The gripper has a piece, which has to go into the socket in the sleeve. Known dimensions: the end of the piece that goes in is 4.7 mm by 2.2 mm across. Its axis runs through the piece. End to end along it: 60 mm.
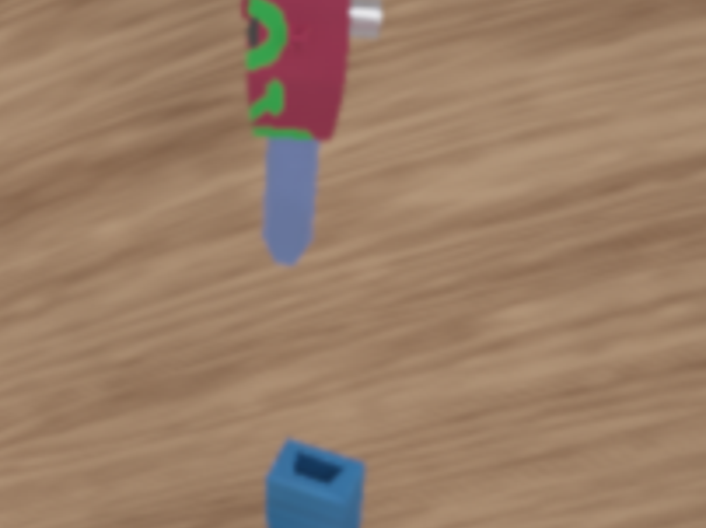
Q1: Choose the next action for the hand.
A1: Tilt the piece's back end 3° left and 8° toward the camera, pivoting on its leading end. Twist it 19° clockwise, as seen from its back end. Move the piece 2.9 mm right and 17.3 mm toward the camera. Then slide it straight in.

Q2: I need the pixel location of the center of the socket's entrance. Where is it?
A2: (315, 468)

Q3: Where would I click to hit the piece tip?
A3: (285, 261)

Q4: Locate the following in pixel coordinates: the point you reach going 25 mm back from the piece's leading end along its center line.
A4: (300, 18)

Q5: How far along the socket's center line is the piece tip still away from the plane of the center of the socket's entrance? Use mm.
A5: 9.9 mm

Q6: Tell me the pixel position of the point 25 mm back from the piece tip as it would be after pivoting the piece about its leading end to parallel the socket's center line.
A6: (281, 35)

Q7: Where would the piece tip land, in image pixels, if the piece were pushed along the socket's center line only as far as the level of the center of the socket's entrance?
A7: (286, 334)

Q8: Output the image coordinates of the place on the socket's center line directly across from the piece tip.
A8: (317, 396)

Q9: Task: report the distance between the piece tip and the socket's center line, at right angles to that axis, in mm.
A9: 17.5 mm

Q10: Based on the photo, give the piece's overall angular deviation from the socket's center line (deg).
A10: 8°
